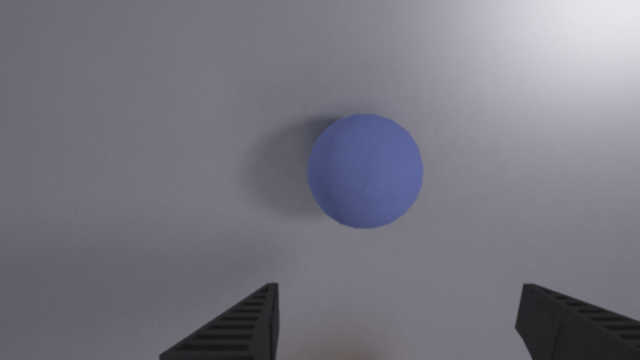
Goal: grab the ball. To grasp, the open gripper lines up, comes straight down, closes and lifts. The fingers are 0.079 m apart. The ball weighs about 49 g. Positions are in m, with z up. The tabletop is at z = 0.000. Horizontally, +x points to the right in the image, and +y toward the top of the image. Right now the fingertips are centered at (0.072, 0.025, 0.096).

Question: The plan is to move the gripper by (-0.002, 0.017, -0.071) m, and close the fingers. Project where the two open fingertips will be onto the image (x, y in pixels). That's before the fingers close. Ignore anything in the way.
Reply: (287, 185) and (450, 186)

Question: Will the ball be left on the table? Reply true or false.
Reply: false
